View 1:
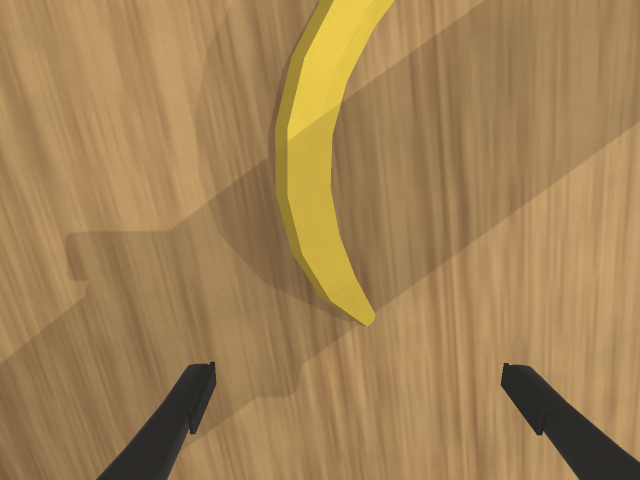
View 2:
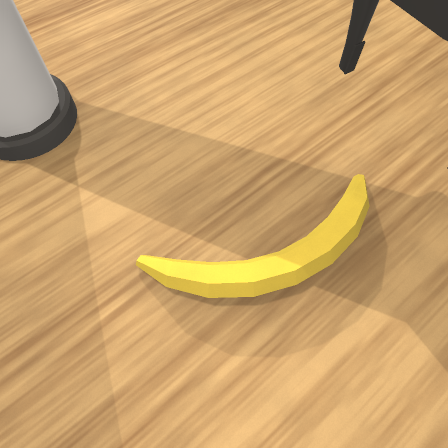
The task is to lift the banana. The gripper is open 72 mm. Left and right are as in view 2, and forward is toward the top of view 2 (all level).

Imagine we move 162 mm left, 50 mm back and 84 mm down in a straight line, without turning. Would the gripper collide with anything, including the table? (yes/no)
no
